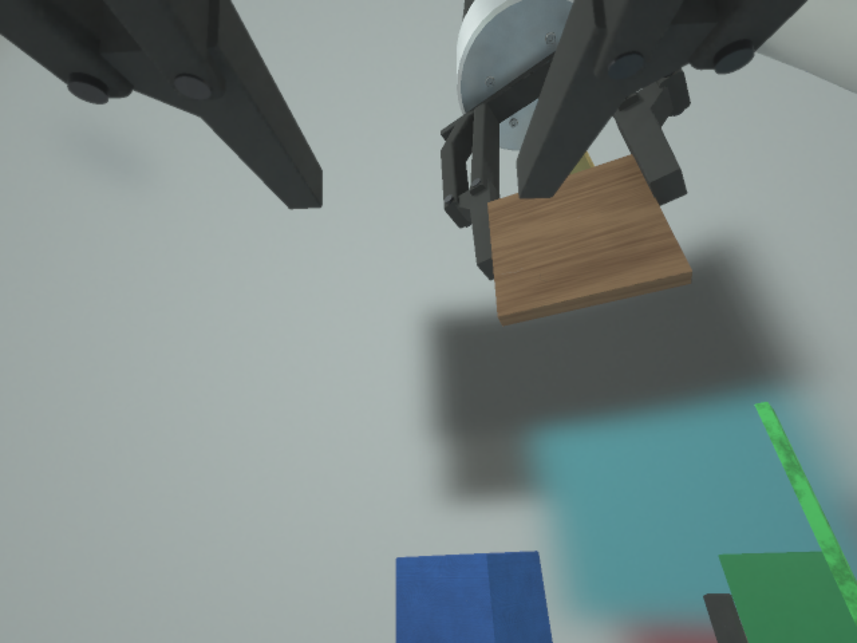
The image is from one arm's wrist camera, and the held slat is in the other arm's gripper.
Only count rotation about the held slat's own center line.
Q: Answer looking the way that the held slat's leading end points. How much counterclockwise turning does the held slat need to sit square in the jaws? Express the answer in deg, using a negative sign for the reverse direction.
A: -12
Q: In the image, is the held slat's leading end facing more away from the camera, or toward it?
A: Toward
